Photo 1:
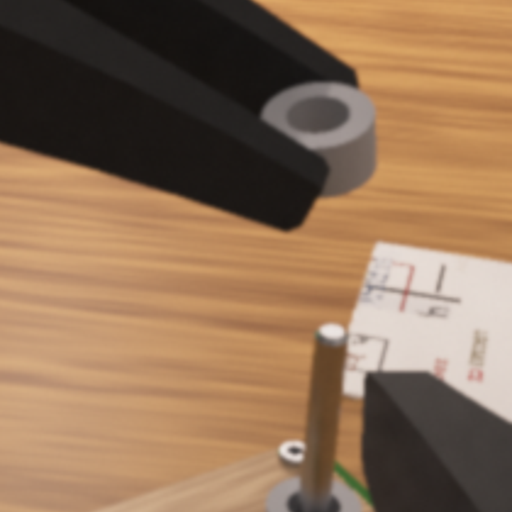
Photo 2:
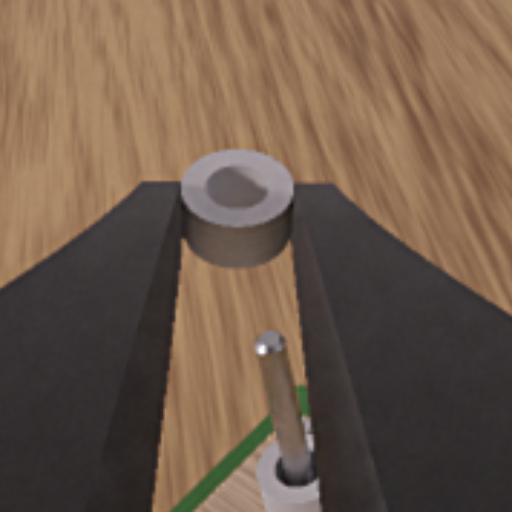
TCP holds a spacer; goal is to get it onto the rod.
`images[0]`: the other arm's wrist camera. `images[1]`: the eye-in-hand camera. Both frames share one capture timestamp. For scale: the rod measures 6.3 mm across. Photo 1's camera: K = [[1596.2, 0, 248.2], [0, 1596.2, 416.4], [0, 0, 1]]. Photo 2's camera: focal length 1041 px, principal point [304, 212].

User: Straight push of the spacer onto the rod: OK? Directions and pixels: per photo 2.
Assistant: Not yet. Tilt the spacer's top 9.3° left and 7.9° to the far side, pivoting on its lower end. Move the spacer 4.7 mm to the far side. Then guide it straight on.
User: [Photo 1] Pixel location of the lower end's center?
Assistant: [321, 166]
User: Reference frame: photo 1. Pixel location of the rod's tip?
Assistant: [332, 331]
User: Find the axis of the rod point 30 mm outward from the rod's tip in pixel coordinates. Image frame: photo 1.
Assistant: [348, 181]
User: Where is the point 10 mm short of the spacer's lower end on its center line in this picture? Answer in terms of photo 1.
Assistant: [318, 116]
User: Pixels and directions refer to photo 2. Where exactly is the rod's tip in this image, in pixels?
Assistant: [268, 338]
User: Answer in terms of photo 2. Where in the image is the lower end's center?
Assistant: [237, 230]
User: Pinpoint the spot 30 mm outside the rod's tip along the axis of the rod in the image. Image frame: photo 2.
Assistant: [241, 220]
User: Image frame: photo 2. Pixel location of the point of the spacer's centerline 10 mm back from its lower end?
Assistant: [237, 187]
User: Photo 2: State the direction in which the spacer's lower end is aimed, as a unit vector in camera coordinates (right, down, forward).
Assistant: [-0.05, 0.71, 0.70]
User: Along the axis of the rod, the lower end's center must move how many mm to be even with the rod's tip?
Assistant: 31.8 mm
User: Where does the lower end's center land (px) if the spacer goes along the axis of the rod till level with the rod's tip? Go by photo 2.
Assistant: [267, 357]
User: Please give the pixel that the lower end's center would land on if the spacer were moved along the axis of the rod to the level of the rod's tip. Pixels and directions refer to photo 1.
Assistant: [306, 325]
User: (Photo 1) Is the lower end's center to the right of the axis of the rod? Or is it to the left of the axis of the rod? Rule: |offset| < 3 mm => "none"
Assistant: left
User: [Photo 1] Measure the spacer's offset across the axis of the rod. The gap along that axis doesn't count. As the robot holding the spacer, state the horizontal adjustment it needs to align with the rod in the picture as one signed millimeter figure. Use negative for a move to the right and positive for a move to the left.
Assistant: -4.7 mm
